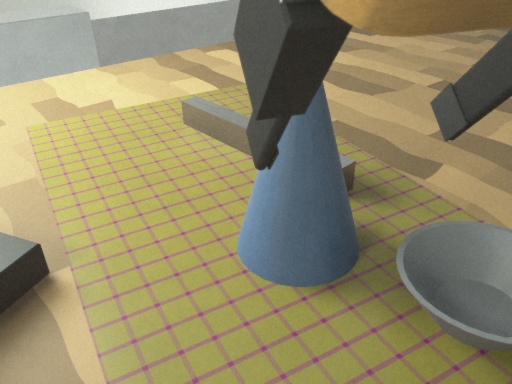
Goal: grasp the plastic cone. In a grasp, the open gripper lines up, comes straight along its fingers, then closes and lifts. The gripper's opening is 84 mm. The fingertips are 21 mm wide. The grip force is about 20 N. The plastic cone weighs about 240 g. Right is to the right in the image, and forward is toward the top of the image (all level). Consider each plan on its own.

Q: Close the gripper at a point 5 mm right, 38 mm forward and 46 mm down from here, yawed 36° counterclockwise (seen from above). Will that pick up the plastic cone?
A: No.

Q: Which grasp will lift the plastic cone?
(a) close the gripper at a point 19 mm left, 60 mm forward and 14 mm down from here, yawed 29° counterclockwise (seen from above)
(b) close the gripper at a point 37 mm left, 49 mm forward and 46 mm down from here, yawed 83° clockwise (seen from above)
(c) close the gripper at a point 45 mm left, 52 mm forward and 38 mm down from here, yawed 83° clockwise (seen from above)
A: (a)

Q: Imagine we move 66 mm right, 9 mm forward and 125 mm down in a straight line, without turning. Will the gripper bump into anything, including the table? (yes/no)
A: yes
